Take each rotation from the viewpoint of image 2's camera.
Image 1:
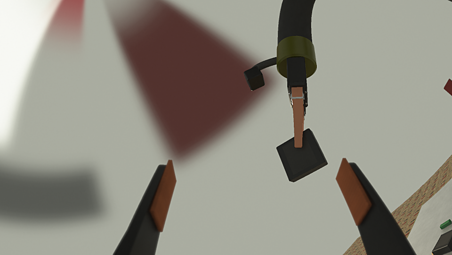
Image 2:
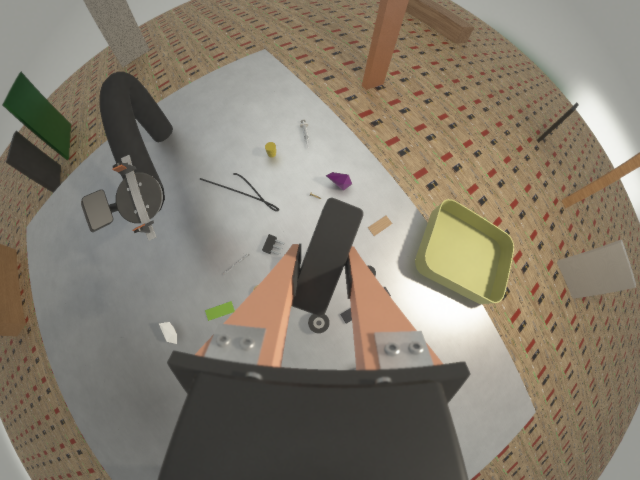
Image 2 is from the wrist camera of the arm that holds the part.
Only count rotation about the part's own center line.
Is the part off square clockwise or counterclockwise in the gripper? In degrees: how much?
clockwise, 19°
